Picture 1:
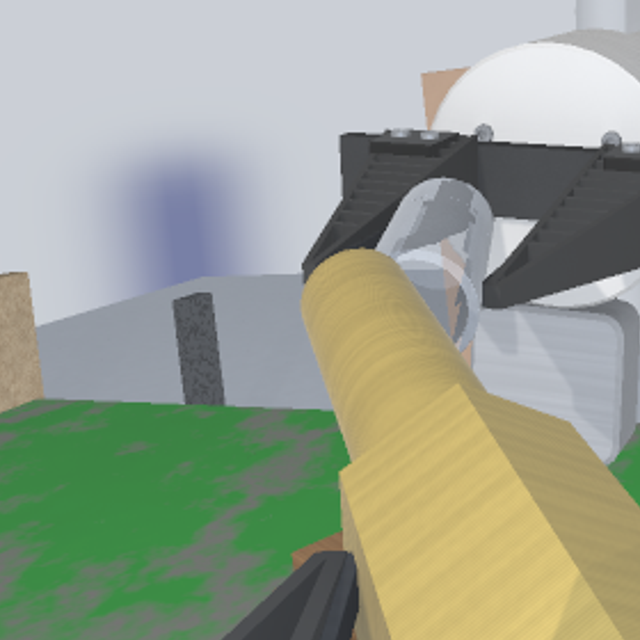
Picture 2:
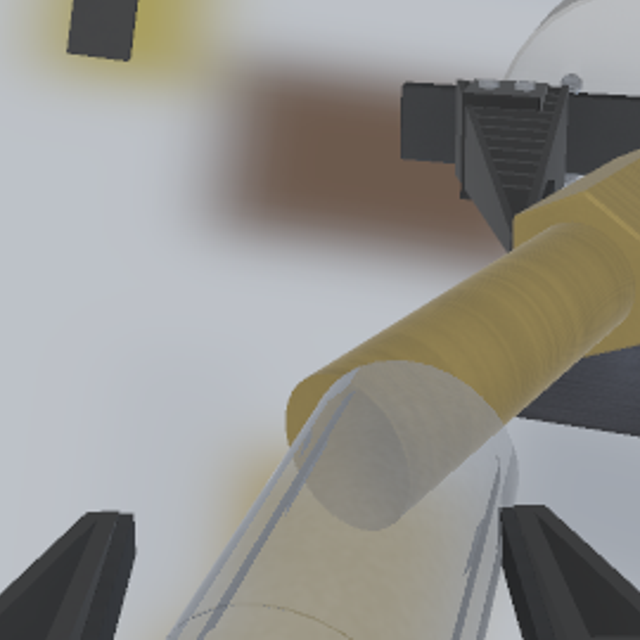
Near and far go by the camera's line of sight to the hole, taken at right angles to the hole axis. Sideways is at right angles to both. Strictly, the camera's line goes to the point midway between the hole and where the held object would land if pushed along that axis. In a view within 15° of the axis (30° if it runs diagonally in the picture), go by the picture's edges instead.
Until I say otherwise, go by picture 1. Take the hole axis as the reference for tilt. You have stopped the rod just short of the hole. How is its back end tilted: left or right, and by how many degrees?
Right, 20°
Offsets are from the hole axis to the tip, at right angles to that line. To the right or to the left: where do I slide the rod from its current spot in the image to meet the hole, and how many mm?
To the right, 9.0 mm
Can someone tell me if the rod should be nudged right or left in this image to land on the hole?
It should be nudged right.
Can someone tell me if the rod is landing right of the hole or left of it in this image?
It's landing left of it.
